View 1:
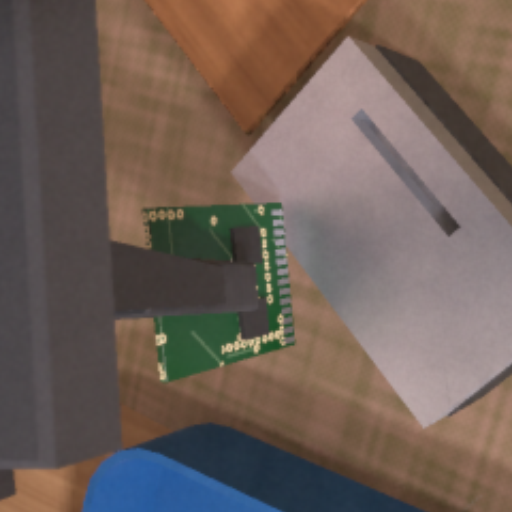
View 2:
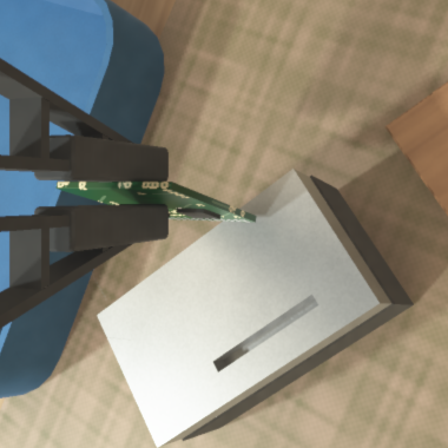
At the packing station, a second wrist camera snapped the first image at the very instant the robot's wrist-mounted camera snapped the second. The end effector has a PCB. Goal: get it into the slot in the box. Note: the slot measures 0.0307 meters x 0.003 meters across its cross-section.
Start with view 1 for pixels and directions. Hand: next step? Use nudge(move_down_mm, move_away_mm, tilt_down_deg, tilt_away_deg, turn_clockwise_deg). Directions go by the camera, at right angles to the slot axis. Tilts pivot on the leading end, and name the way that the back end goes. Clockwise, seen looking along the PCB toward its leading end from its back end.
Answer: nudge(-19.7, -26.1, -2, -3, -37)
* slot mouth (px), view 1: (404, 171)
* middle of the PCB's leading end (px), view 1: (286, 274)
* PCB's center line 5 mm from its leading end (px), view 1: (271, 276)
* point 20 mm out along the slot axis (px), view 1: (355, 165)
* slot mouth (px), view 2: (264, 334)
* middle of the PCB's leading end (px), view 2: (204, 217)
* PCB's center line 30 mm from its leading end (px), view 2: (135, 193)
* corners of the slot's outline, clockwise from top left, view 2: (212, 361), (312, 294), (318, 305), (218, 372)
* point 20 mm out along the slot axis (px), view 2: (226, 337)
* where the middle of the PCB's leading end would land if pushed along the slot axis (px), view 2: (207, 218)
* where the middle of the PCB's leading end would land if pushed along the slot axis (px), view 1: (290, 273)
